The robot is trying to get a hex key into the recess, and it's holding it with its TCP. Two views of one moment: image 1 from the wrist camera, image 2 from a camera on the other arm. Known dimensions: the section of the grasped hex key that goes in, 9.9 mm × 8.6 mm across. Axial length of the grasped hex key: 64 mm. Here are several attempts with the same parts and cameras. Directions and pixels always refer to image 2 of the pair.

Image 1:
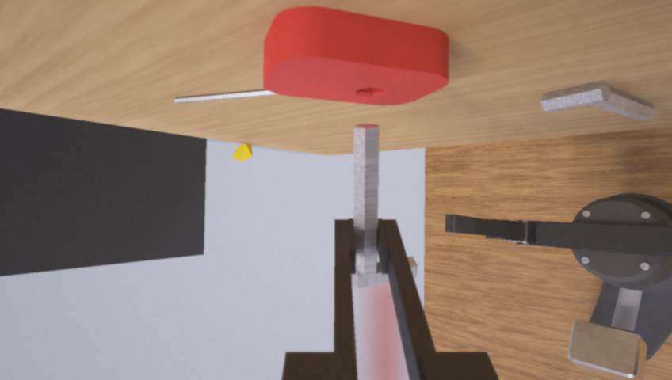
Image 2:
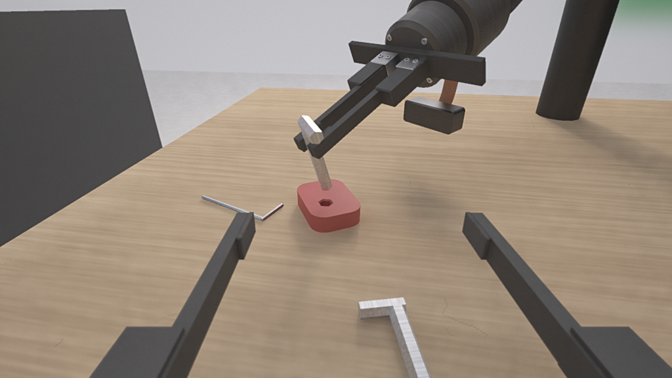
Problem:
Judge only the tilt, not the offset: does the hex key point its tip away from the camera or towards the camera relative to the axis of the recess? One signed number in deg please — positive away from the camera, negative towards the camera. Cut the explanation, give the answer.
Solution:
13

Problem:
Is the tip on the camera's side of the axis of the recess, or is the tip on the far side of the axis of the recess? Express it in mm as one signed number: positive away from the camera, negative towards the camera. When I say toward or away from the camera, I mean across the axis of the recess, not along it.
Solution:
3
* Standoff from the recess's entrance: 12 mm

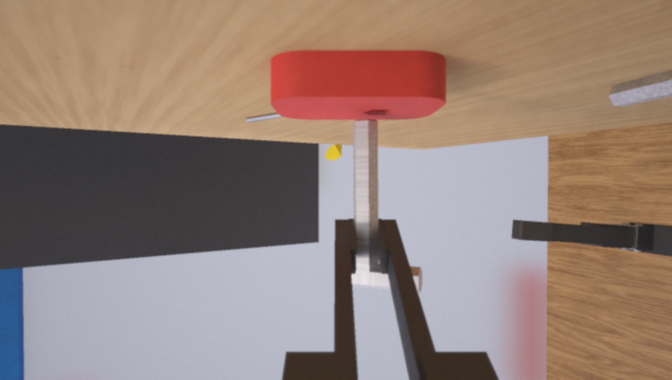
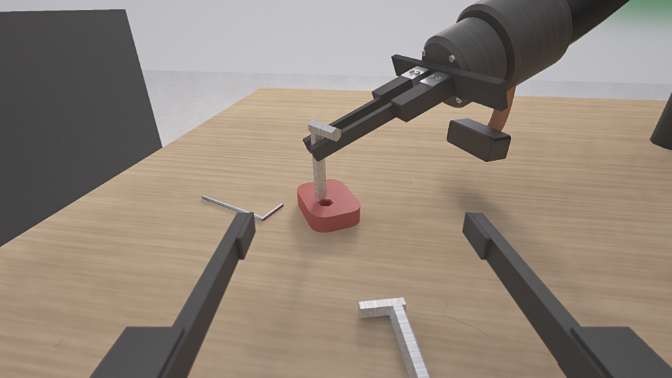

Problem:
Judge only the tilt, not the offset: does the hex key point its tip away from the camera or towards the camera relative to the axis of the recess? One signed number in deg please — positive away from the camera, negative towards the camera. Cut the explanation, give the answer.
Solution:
1

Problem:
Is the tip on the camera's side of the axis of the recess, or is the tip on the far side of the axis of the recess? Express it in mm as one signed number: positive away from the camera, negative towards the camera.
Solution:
4
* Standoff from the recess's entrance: 3 mm

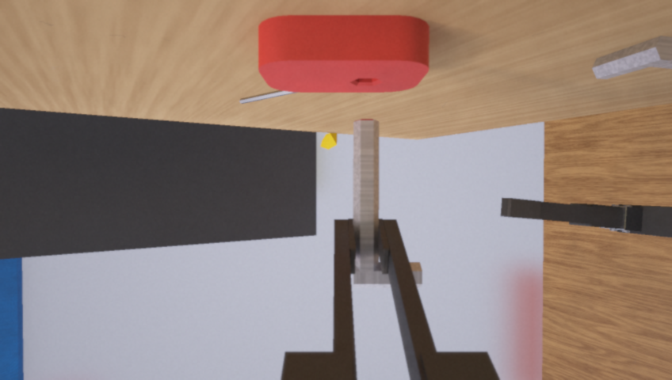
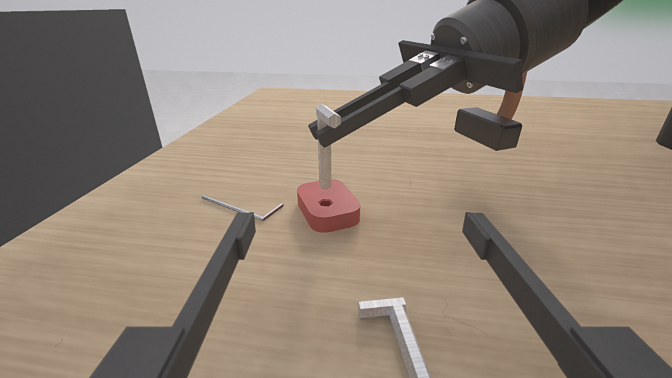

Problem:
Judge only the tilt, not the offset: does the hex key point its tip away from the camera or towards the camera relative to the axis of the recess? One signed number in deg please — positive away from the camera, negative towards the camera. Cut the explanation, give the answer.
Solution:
0

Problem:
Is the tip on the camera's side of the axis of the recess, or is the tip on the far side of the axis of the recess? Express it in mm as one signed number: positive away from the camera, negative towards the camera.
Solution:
0
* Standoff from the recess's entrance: 15 mm

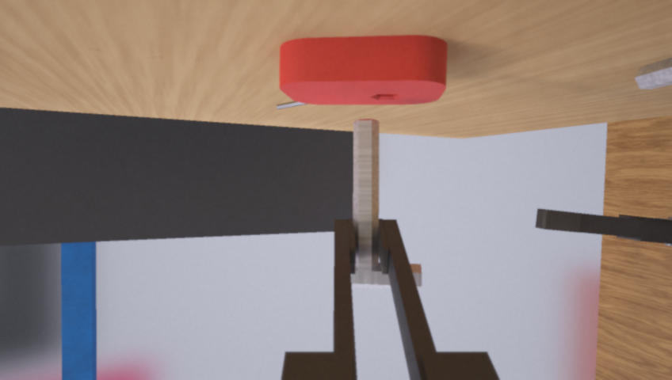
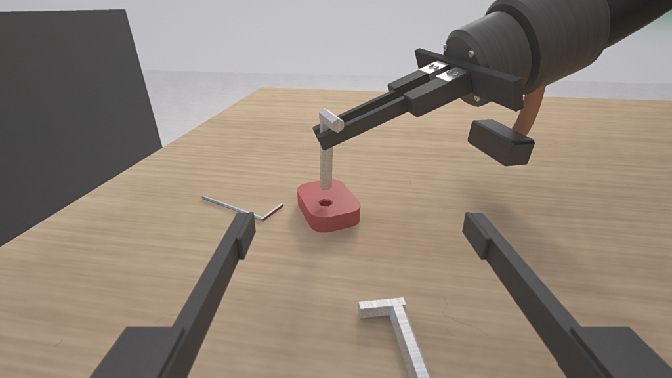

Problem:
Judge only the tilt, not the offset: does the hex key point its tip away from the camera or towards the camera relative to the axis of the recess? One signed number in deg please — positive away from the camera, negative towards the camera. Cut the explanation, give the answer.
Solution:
1

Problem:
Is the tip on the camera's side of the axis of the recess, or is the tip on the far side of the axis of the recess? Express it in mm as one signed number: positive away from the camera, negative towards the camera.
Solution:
8
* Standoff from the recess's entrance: 9 mm
